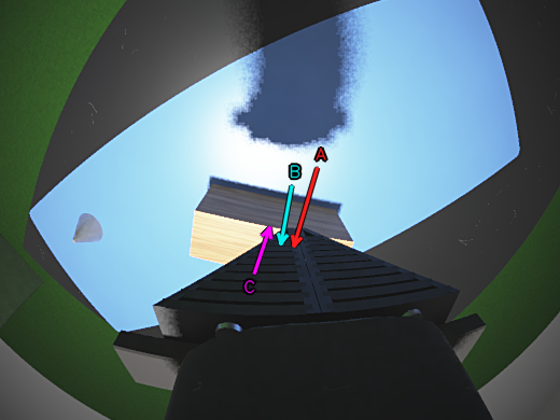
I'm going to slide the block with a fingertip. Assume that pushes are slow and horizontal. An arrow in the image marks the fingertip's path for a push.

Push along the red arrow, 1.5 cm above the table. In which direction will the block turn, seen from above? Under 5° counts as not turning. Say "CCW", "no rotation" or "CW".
CW
